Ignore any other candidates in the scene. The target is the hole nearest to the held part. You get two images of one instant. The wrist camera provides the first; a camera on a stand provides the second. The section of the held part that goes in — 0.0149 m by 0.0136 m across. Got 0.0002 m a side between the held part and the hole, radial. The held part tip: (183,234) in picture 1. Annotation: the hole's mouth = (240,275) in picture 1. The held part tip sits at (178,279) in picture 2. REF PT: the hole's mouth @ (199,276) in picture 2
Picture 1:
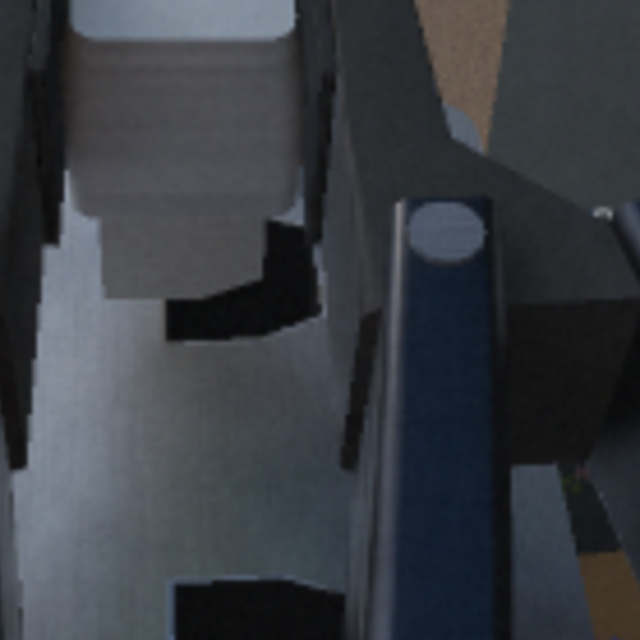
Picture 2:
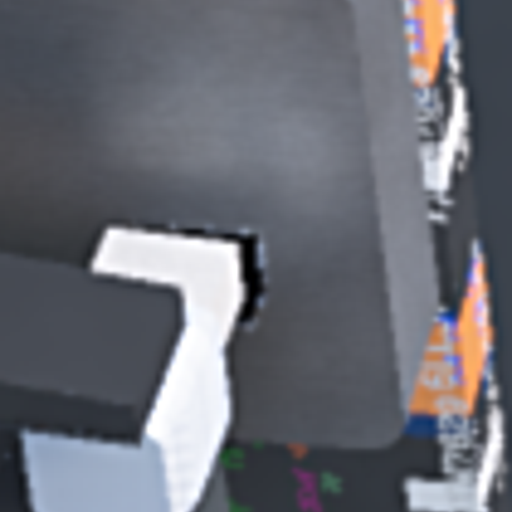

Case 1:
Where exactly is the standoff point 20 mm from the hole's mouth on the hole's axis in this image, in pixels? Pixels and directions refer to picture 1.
(237,118)
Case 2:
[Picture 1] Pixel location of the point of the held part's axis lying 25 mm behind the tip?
(183,30)
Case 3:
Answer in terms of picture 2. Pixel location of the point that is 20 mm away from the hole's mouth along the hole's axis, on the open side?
(158,395)
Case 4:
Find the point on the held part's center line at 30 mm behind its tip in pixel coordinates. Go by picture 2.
(102,468)
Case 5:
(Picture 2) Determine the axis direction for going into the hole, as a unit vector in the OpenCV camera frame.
[0.21, -0.52, 0.82]
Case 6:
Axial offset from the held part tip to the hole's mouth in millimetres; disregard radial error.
6.4 mm
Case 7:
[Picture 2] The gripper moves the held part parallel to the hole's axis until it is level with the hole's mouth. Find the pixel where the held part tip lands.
(191,242)
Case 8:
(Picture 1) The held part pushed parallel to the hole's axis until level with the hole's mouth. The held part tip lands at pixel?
(185,281)
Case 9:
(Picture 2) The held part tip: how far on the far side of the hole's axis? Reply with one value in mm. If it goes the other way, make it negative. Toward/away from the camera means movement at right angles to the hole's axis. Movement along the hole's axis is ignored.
-4.6
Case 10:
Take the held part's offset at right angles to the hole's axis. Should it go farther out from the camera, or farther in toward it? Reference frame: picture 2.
Farther out from the camera, 4.6 mm.
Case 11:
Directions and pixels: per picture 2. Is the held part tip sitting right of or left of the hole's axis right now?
left
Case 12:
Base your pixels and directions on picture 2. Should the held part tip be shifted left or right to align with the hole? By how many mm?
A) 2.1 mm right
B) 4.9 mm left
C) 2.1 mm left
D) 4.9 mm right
A
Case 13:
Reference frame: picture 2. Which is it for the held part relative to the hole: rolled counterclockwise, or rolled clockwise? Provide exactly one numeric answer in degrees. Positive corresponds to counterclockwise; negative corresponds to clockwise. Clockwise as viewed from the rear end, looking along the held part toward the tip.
-1.6
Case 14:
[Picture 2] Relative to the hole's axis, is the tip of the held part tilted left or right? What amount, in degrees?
right, 2.2°
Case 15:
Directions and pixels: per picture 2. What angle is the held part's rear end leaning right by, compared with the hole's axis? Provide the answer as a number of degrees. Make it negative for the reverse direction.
-2.2
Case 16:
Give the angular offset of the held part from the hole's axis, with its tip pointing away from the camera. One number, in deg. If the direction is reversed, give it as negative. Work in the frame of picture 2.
-3.1
